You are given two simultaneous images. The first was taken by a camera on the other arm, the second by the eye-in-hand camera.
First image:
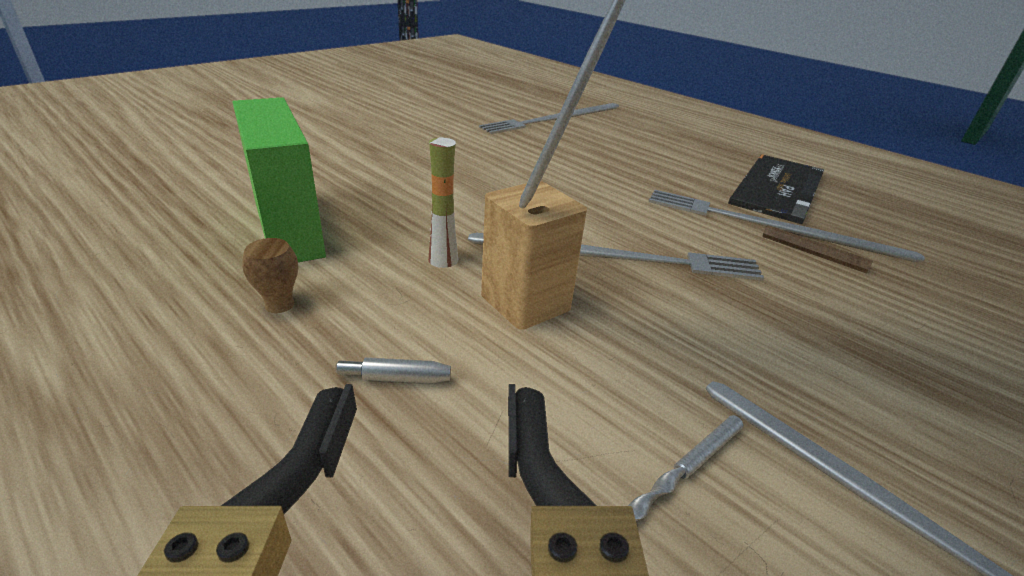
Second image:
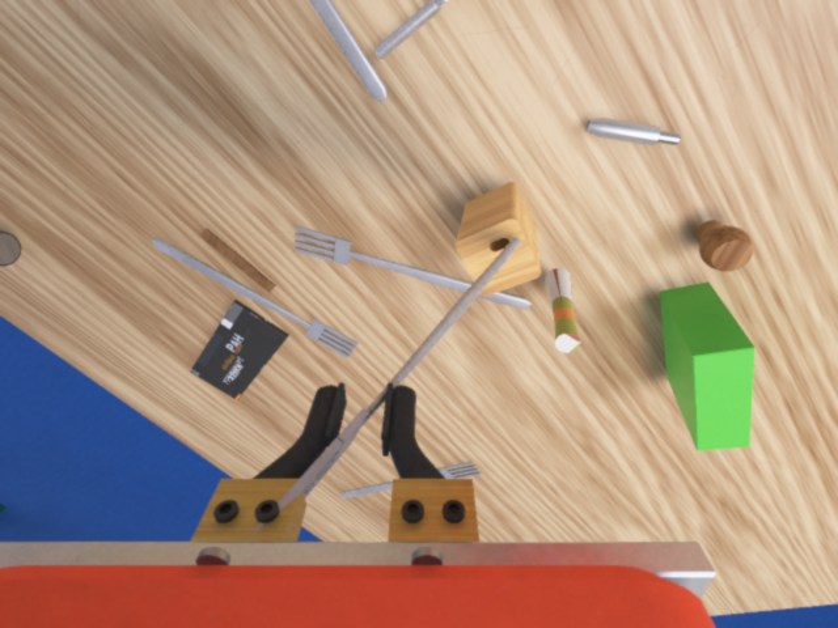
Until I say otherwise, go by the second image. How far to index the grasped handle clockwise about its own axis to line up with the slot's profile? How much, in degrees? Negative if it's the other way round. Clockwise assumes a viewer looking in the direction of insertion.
36

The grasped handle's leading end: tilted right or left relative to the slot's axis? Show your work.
Leading end at [516, 242]
50 mm back along its center line: [473, 292]
If it were straight, that would be at [516, 300]
The difference has a component of 43.7 px left
At about 2.65 px/mm, that's 43.7 / 2.65 = 16.5 mm
Its rear end leans asin(16.5 / 50) = 19° that way, so its leading end points right
So: Right

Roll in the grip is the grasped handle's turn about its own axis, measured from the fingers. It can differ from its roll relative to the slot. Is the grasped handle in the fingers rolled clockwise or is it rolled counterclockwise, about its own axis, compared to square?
Clockwise

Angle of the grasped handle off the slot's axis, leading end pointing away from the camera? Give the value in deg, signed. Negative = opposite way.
2

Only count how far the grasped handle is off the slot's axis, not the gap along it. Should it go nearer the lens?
No

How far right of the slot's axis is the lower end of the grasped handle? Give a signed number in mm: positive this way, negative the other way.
7.9

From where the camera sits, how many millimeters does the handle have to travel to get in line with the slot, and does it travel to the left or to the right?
7.9 mm, to the left
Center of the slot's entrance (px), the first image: [538, 210]
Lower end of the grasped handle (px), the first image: [522, 206]
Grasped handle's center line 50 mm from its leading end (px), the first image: [578, 88]
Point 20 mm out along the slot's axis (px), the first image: [543, 164]
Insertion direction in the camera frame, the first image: [-0.06, 0.81, 0.58]
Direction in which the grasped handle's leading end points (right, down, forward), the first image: [-0.39, 0.77, 0.51]
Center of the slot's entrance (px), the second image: [499, 244]
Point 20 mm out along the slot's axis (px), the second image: [498, 264]
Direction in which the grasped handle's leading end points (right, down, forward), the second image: [0.49, -0.50, 0.71]
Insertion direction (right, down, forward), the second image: [0.17, -0.57, 0.80]
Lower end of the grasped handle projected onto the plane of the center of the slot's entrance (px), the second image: [516, 238]
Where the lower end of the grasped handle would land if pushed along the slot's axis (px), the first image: [521, 214]

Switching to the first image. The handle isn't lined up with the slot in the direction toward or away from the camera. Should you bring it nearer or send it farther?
Farther
